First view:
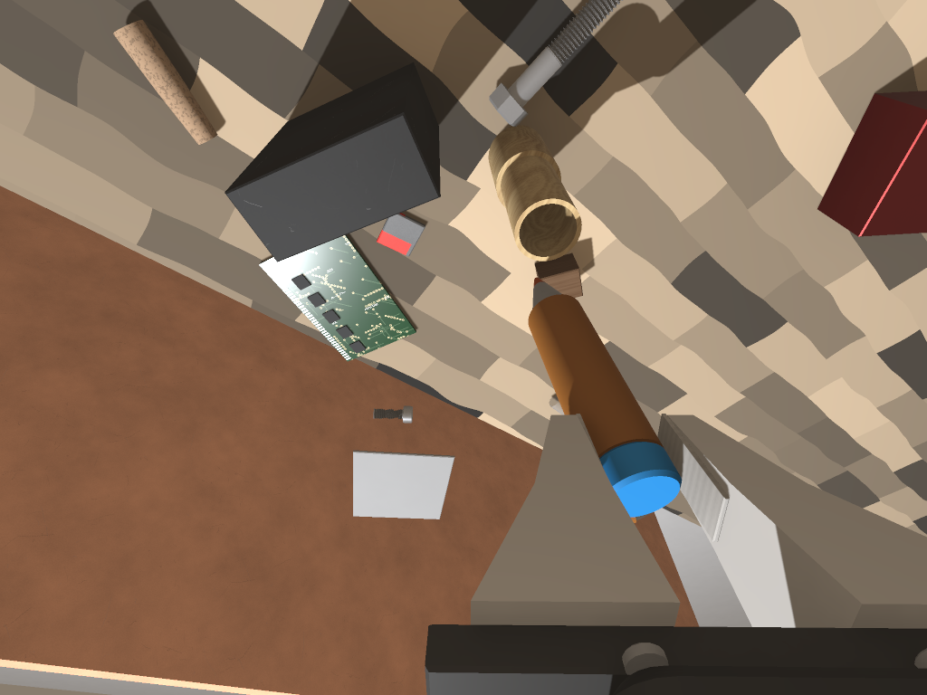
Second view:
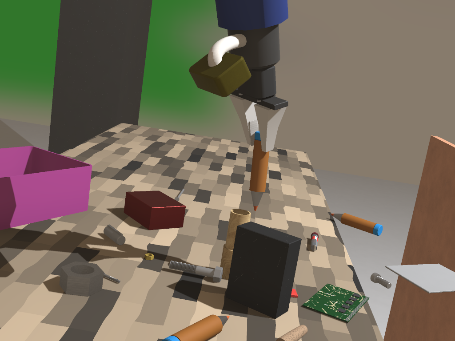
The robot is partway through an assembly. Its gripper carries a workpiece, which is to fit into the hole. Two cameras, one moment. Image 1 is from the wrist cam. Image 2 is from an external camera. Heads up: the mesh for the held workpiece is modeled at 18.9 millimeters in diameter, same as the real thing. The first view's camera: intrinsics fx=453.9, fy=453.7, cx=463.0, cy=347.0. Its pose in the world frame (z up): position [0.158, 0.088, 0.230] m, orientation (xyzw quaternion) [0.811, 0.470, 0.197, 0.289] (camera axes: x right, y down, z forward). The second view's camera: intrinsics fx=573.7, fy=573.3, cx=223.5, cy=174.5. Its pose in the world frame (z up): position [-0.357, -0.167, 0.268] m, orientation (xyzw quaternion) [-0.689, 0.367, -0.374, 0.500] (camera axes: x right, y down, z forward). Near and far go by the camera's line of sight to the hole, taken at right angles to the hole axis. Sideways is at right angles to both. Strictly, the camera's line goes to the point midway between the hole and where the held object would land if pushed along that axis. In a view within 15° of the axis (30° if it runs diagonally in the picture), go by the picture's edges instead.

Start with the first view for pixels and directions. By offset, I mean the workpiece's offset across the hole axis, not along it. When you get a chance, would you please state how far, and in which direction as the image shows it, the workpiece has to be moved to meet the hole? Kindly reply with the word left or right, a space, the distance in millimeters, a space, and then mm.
right 9.7 mm

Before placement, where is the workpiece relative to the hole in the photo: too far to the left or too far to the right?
It's too far to the left.

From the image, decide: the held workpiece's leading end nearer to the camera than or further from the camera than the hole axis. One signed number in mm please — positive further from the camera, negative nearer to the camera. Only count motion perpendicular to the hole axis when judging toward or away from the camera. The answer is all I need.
16.6

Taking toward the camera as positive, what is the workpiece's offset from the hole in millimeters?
-16.6 mm

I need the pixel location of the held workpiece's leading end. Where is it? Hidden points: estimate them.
[536, 279]

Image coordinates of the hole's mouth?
[547, 231]

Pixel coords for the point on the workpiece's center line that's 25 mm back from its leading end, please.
[555, 318]

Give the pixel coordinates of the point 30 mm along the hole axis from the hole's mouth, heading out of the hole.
[566, 276]

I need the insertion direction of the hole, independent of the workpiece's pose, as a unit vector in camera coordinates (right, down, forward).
[-0.05, -0.65, 0.76]

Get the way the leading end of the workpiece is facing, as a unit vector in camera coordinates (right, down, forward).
[-0.14, -0.64, 0.75]

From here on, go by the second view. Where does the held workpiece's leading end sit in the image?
[255, 210]

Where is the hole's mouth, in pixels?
[240, 212]

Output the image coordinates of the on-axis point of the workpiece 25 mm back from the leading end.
[257, 190]

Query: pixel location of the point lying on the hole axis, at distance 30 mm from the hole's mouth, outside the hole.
[244, 187]

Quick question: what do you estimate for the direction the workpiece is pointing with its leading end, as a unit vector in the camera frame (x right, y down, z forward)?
[-0.09, 0.98, 0.15]

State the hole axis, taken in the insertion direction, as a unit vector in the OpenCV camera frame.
[-0.15, 0.96, 0.22]

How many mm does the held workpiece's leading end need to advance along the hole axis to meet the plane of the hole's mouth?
1.7 mm

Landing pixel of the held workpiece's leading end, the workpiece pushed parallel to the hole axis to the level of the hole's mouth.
[254, 212]

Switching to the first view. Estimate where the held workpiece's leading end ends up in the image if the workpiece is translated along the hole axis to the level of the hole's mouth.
[535, 277]

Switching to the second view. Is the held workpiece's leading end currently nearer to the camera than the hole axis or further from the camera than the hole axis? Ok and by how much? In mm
10.2 mm further

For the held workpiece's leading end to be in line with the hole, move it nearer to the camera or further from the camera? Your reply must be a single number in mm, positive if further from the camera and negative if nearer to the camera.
-10.2
